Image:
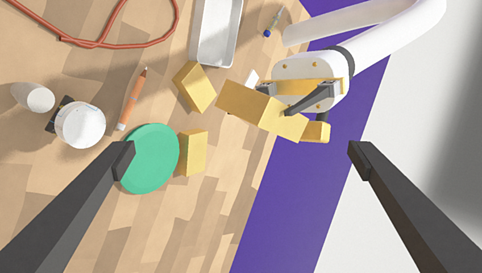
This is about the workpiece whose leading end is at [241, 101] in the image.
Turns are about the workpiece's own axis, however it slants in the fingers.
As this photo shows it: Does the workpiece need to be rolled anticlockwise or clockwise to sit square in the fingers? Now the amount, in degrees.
19 degrees anticlockwise

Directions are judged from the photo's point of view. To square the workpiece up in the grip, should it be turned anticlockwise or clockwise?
Anticlockwise
